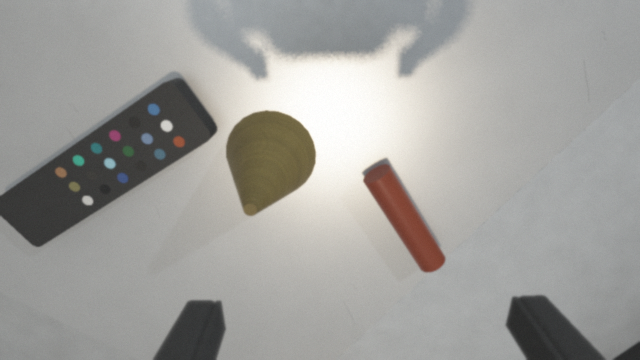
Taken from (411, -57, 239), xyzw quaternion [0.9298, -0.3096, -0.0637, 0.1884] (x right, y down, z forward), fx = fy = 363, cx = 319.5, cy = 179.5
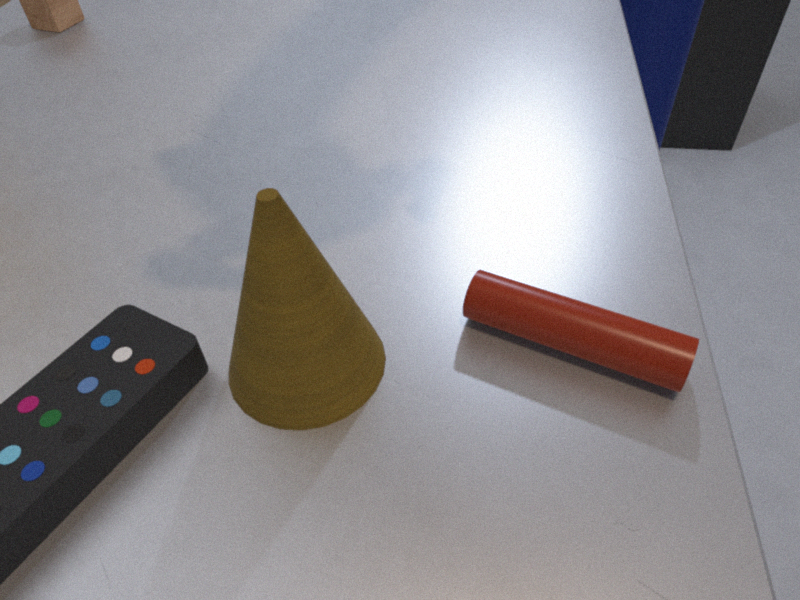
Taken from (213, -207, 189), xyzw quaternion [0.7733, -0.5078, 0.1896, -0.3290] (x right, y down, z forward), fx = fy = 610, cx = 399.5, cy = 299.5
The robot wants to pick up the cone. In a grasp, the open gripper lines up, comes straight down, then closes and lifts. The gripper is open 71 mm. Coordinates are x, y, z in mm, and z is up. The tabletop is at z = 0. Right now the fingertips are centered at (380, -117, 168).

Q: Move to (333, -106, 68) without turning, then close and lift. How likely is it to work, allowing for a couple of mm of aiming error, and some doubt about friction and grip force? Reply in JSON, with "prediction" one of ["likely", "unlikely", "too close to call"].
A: {"prediction": "likely"}

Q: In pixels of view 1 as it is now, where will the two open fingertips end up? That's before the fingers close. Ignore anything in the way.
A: (189, 204) and (324, 202)

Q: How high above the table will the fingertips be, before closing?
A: 68 mm

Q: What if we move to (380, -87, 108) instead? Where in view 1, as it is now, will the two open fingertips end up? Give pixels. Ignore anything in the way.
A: (209, 149) and (397, 145)

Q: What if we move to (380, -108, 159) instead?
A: (210, 269) and (477, 265)

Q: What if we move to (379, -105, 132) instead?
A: (221, 215) and (435, 211)

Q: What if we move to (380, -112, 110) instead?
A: (251, 199) and (432, 196)

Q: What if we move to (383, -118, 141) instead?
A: (253, 249) and (477, 246)
